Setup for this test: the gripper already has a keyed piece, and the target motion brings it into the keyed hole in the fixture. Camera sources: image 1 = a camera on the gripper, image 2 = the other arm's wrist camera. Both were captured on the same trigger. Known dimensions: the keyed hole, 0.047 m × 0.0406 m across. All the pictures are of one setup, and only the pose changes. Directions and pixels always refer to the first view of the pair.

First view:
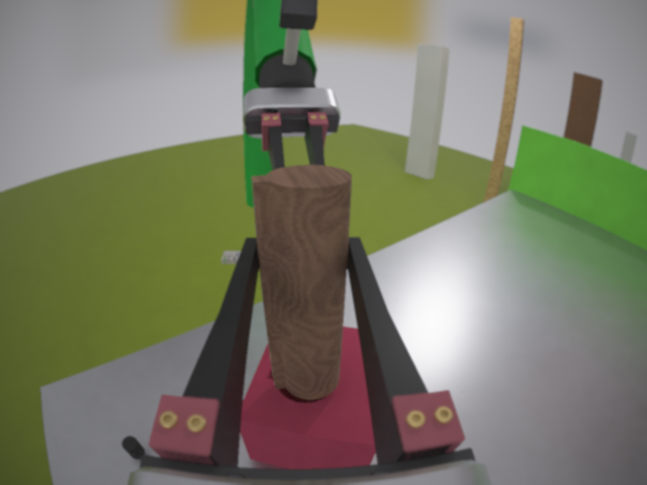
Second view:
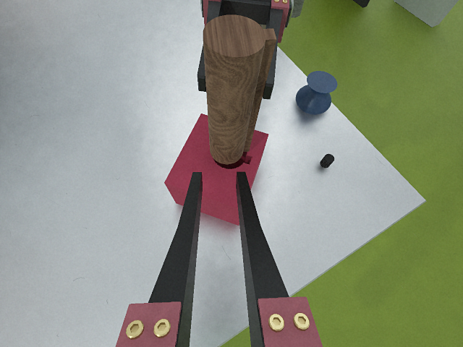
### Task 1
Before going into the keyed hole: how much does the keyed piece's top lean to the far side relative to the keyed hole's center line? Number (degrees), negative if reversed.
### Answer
1.6
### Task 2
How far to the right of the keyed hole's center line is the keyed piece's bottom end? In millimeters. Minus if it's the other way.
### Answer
4.1

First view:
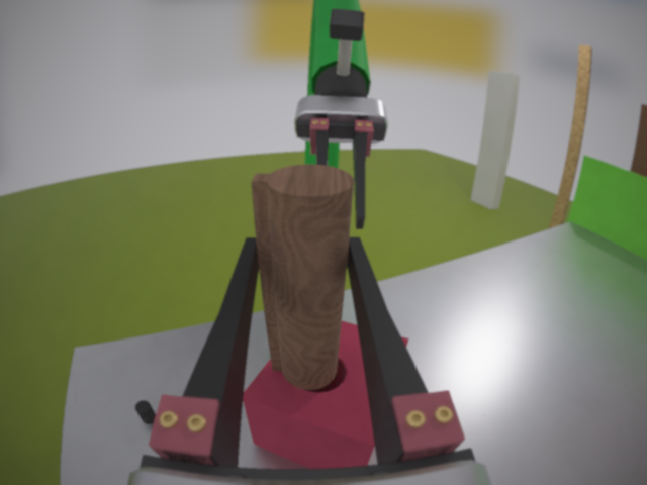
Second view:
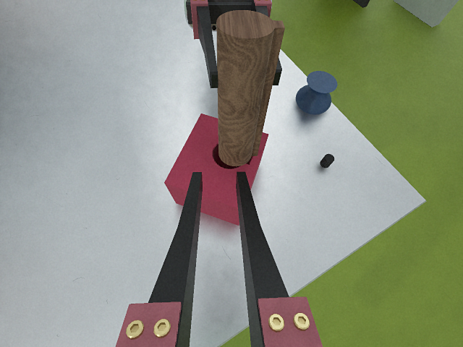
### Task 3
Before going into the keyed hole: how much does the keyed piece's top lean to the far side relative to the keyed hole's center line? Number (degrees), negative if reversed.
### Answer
-6.9
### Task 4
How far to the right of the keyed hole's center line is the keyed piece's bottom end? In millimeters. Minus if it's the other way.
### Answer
-6.6
